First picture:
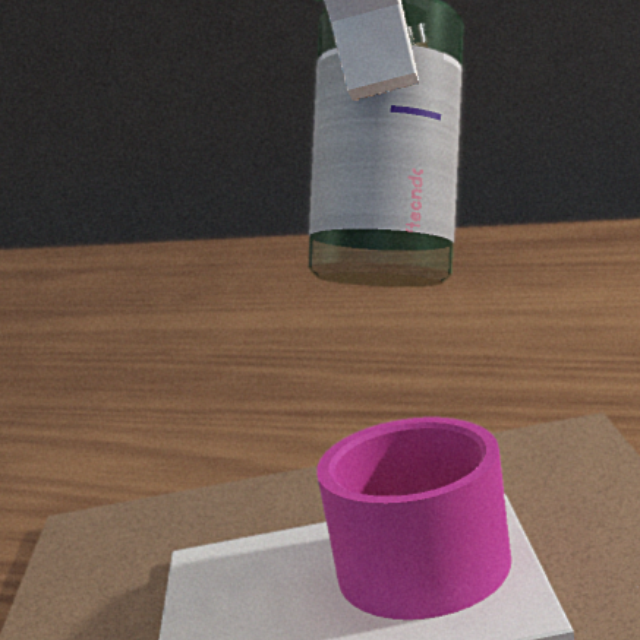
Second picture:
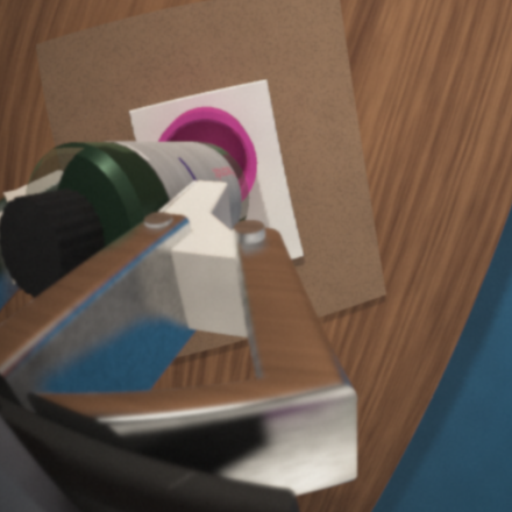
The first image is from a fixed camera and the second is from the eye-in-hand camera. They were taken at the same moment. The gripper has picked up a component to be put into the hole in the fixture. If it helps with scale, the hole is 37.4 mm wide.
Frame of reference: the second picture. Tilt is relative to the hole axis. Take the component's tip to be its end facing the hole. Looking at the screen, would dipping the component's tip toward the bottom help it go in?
No
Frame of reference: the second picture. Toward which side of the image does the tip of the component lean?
Right
